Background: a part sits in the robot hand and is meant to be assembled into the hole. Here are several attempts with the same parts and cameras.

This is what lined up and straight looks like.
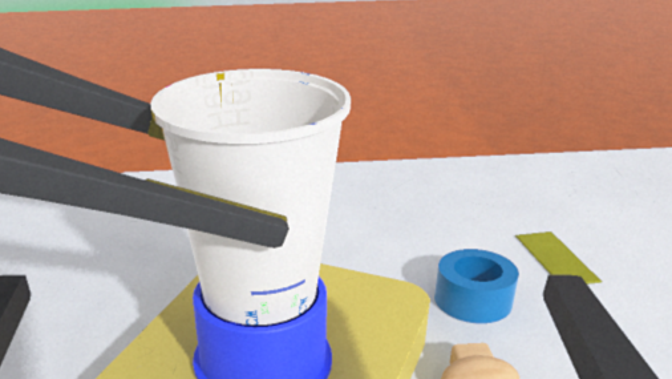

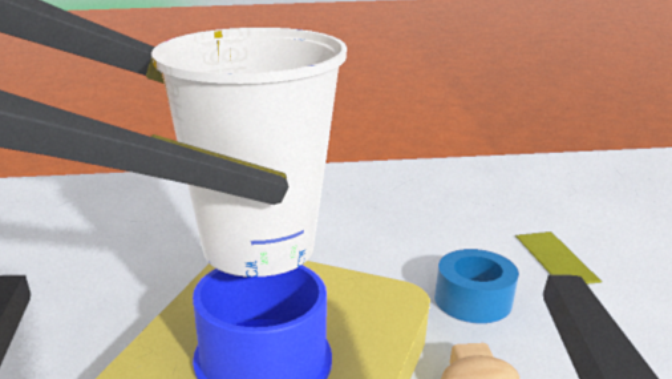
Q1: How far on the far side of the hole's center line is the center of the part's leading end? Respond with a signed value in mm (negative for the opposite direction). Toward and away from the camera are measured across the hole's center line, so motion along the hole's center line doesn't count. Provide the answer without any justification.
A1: 9.2

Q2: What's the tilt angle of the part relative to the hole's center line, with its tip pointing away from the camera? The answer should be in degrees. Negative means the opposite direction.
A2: -2

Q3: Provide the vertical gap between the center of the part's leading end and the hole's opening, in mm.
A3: 9.1 mm

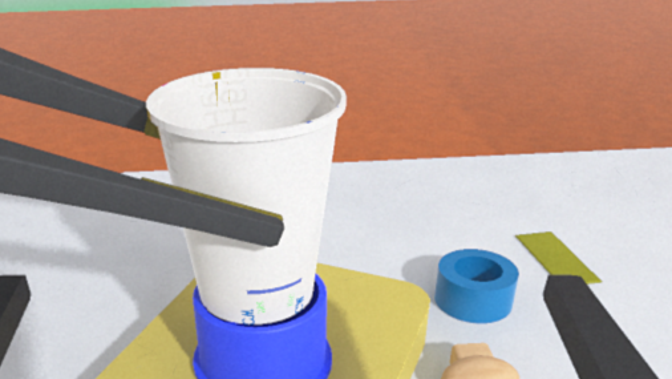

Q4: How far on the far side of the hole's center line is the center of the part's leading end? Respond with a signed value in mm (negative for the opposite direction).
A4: -0.1

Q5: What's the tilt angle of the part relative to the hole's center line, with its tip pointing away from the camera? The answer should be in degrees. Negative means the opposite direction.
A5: 0

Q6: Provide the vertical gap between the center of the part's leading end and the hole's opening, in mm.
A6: 0.5 mm

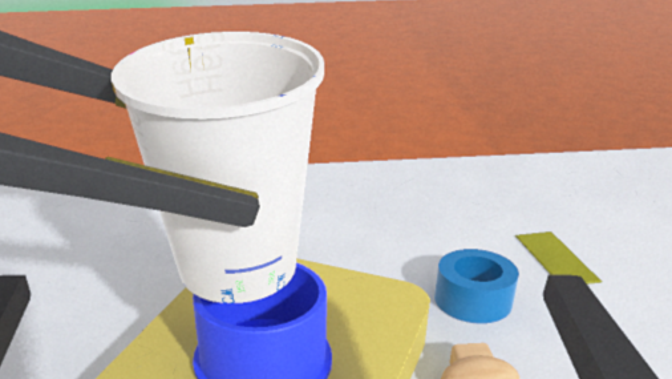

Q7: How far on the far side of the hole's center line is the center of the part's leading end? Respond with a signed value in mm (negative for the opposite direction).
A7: -1.4

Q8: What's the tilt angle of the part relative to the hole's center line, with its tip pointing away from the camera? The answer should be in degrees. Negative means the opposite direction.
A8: 4

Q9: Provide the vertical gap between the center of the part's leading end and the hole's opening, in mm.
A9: 9.7 mm

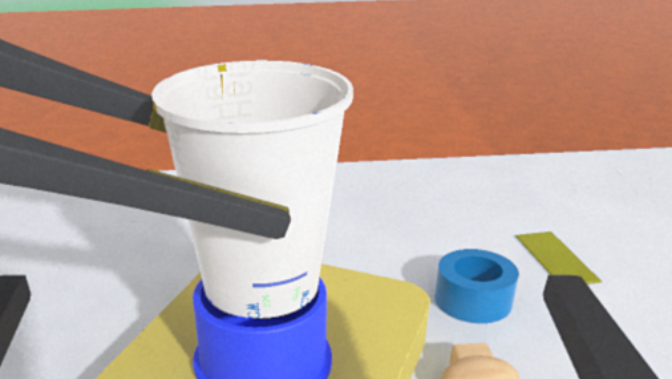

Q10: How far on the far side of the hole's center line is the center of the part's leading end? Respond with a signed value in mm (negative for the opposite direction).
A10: -0.1

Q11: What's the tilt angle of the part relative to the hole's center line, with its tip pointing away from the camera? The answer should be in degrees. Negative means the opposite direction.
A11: 0

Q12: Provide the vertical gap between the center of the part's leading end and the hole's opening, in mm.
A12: 2.4 mm

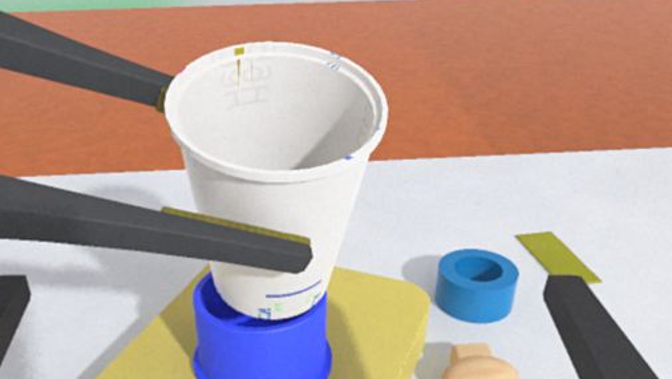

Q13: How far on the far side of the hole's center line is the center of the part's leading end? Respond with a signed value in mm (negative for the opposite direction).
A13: -2.1

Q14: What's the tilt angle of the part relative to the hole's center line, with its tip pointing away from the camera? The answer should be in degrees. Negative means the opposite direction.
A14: 16

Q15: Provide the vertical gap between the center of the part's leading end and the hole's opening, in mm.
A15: 7.4 mm

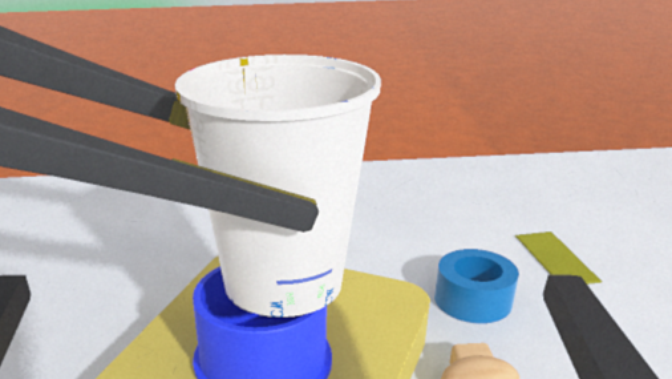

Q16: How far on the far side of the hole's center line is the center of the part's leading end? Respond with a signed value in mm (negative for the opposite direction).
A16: -4.2

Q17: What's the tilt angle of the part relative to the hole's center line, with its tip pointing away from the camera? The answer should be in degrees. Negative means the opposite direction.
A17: -2

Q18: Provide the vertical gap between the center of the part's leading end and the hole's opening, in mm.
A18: 5.2 mm
